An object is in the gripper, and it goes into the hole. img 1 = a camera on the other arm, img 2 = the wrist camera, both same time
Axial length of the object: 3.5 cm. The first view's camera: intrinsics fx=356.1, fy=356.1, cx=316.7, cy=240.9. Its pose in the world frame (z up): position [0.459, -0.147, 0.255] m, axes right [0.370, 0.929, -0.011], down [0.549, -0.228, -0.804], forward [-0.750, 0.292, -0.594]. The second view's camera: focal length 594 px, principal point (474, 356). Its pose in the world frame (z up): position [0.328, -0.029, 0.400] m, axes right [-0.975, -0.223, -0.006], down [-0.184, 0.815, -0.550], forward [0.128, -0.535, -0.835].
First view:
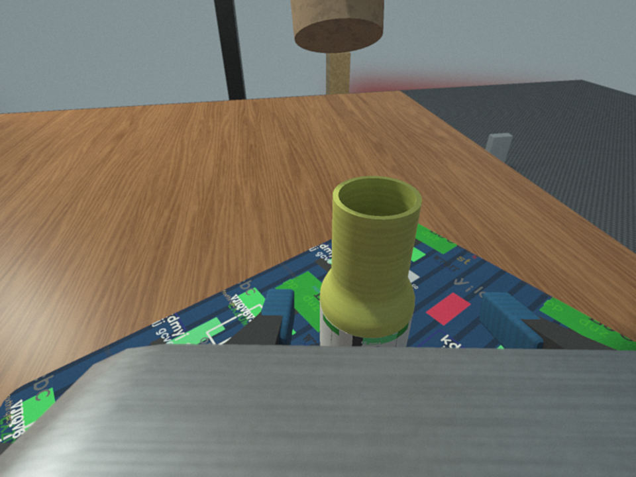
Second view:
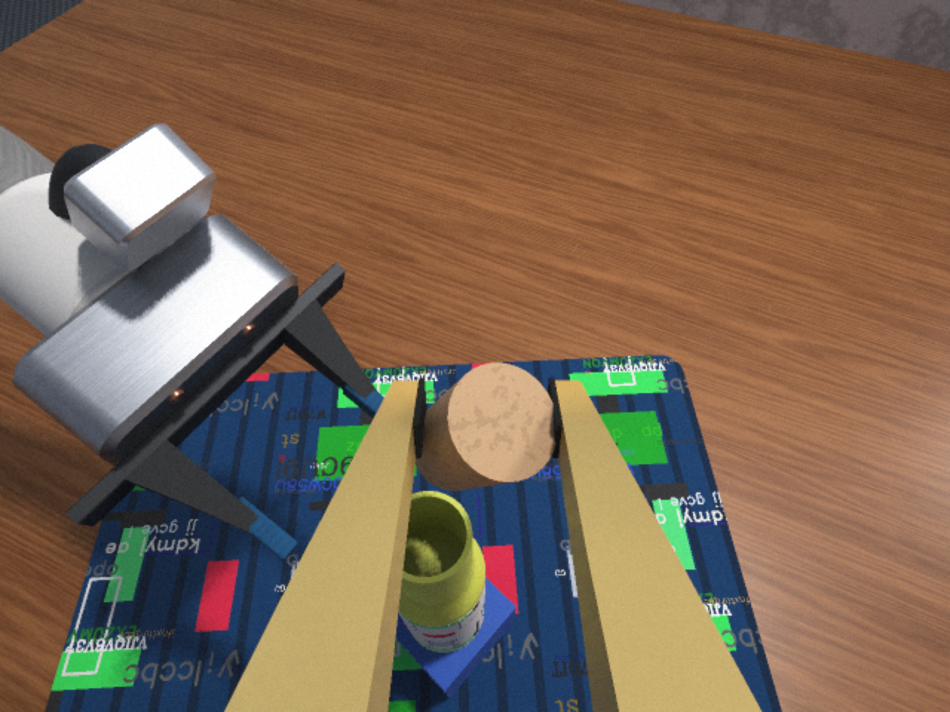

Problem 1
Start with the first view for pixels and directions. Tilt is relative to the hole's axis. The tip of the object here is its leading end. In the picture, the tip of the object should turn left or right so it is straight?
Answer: left

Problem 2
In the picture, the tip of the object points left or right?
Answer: right

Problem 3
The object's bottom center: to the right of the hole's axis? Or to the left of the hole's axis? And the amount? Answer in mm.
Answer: left, 15.4 mm

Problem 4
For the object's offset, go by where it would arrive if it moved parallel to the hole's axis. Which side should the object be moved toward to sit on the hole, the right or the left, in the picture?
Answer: right

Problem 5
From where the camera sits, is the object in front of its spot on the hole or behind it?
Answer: behind

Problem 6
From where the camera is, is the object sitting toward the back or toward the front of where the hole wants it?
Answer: back

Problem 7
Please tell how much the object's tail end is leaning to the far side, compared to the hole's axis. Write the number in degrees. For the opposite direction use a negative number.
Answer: 26

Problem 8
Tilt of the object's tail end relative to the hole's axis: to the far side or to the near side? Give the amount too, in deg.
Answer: far side, 26°
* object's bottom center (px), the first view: (338, 37)
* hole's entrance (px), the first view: (376, 195)
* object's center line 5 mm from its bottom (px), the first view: (337, 19)
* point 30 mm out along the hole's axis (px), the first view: (385, 112)
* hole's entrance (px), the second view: (426, 535)
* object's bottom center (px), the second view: (453, 446)
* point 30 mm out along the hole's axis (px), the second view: (419, 506)
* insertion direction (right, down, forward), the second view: [0.01, 0.55, 0.84]
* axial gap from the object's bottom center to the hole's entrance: 50.5 mm
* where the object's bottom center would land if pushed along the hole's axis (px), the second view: (458, 505)
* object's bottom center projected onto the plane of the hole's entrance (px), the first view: (335, 192)
